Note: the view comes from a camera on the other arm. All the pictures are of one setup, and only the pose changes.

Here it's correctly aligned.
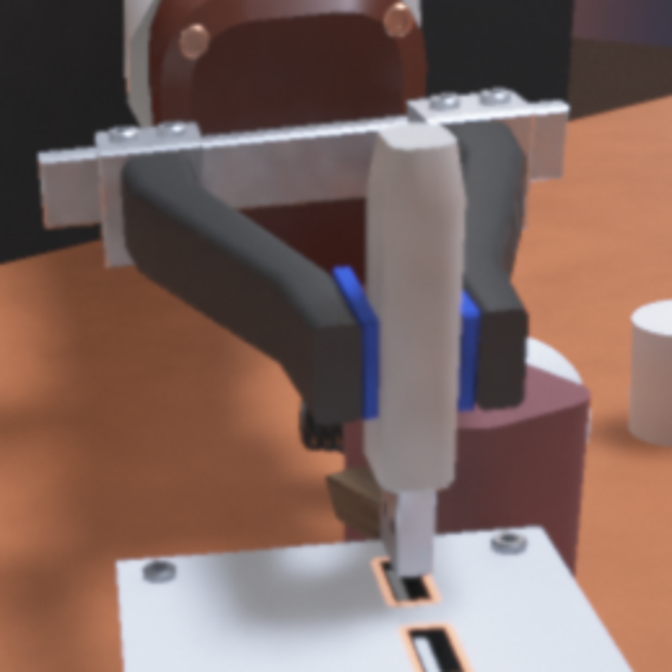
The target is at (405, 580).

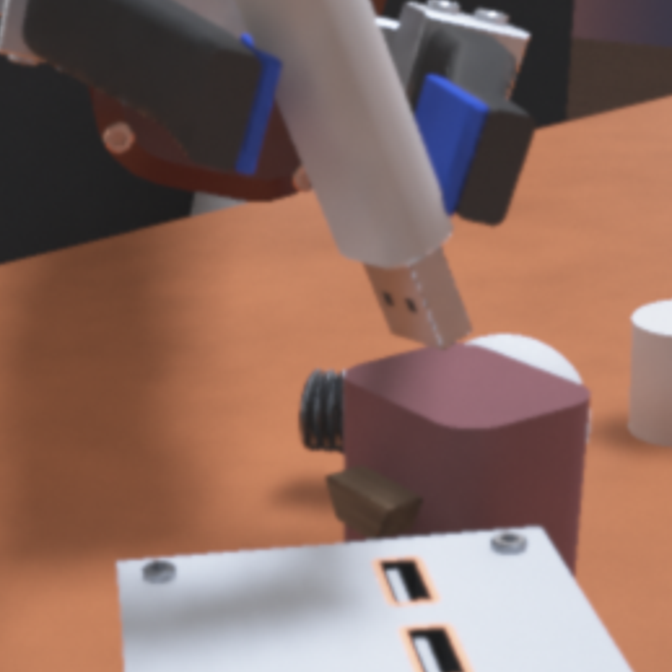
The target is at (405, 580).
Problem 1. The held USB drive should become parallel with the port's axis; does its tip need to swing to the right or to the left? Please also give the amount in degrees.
left, 21 deg
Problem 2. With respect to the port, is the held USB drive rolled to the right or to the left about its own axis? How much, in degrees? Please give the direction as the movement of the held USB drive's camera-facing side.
right, 21 deg
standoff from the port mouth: 31.3 mm

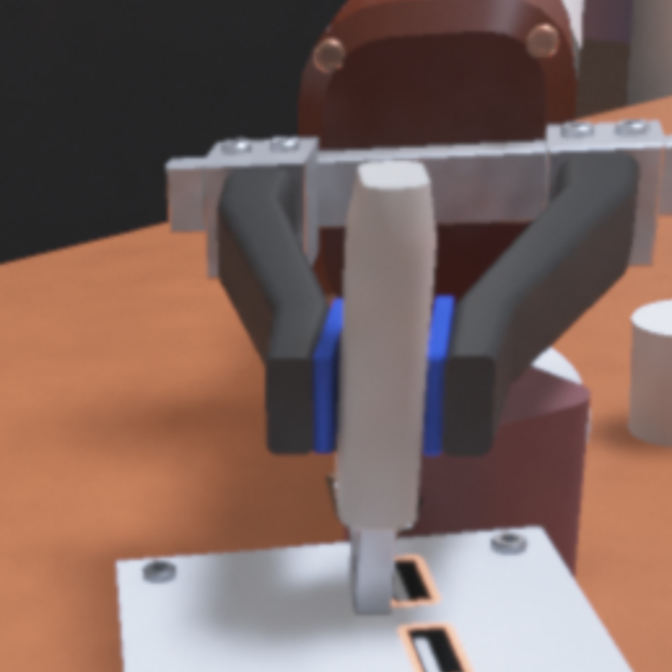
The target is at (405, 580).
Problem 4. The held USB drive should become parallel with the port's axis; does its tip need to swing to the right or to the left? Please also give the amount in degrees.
right, 2 deg
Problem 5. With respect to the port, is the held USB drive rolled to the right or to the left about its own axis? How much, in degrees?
left, 5 deg
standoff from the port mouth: 0.3 mm

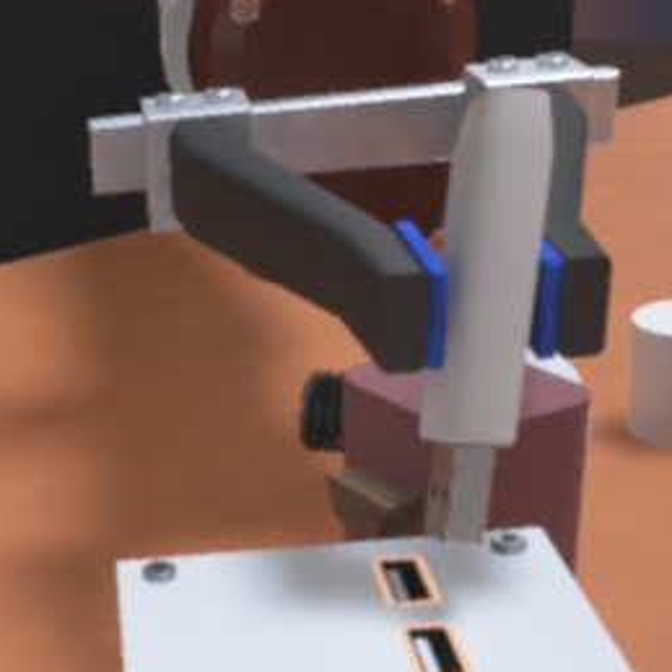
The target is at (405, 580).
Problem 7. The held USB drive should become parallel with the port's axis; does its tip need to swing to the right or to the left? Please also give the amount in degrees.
right, 5 deg
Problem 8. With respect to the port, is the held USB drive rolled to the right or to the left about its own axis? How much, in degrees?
0 deg
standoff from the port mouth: 7.4 mm

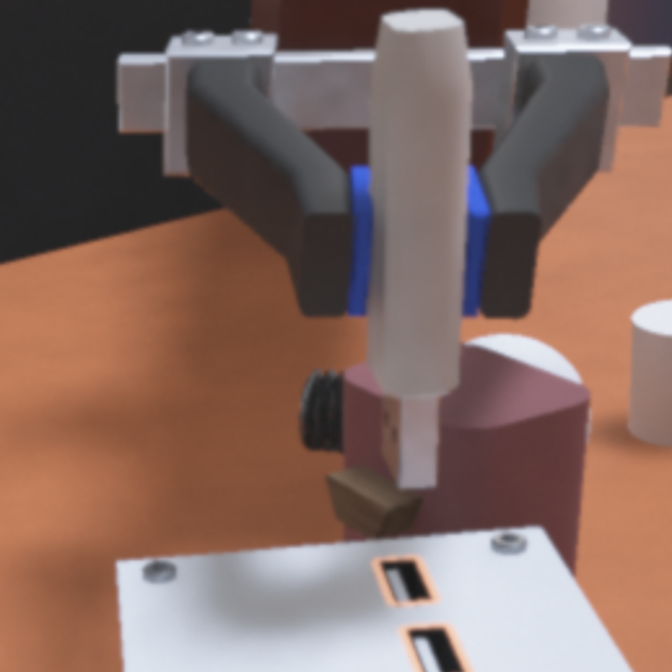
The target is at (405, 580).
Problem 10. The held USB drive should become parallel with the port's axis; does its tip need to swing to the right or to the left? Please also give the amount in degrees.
0 deg
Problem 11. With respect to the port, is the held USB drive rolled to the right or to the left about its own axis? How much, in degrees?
0 deg
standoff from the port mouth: 15.2 mm

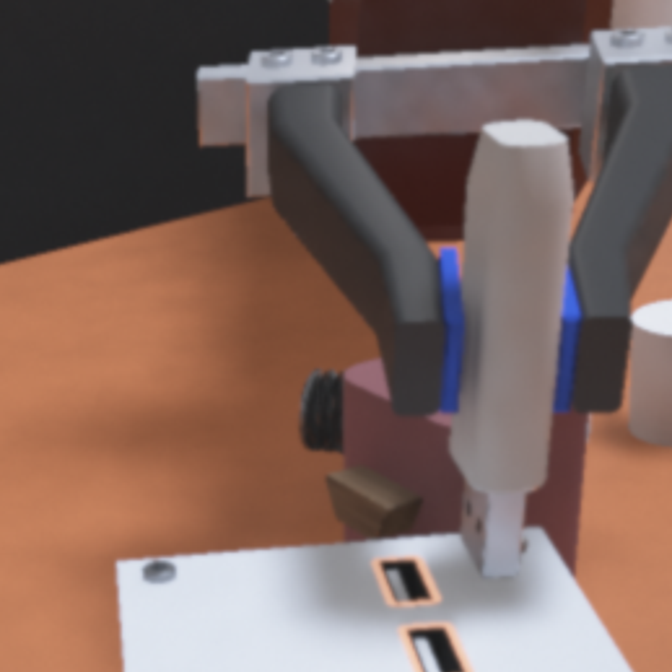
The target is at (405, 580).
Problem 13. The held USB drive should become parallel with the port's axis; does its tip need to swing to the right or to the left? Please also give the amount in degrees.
right, 1 deg
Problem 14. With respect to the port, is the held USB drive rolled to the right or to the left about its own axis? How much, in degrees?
right, 1 deg
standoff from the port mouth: 2.6 mm

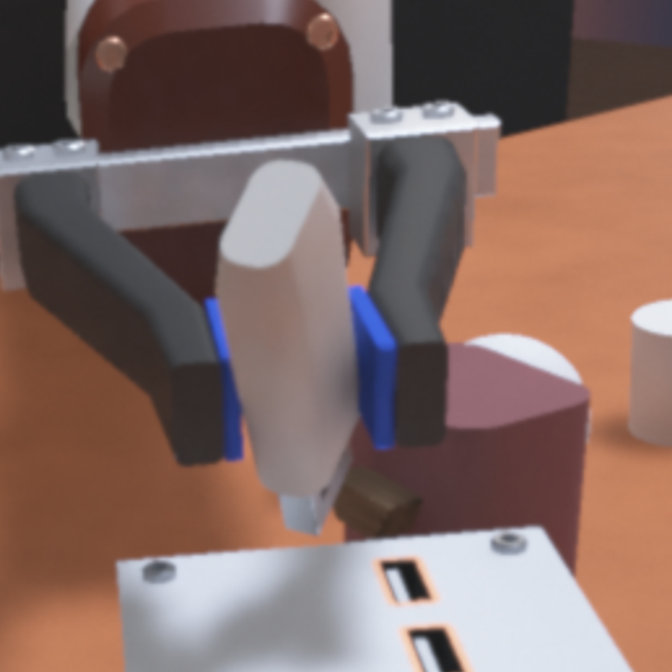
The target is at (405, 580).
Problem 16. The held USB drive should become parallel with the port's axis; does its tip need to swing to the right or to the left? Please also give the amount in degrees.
left, 4 deg
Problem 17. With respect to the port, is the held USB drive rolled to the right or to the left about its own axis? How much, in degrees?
left, 31 deg
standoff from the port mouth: 12.4 mm

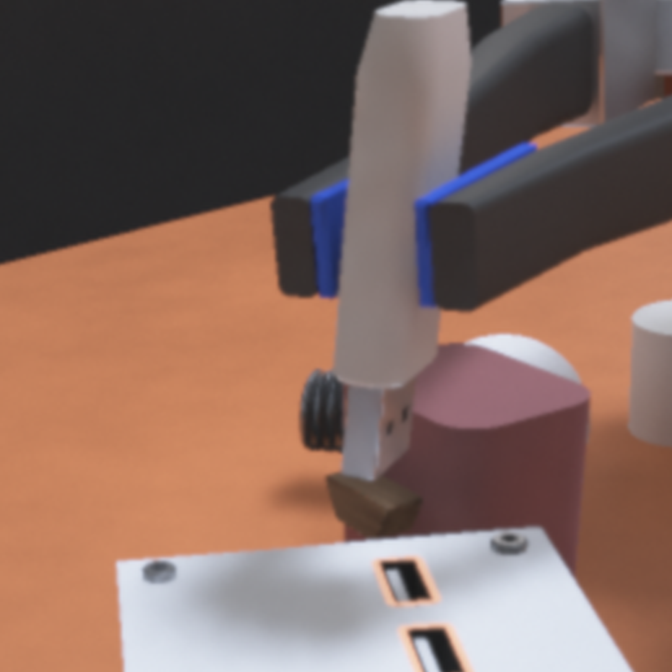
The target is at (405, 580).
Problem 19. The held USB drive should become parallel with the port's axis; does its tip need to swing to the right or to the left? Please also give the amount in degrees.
right, 5 deg
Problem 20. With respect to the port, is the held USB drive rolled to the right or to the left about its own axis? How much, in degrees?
left, 30 deg
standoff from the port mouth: 16.5 mm
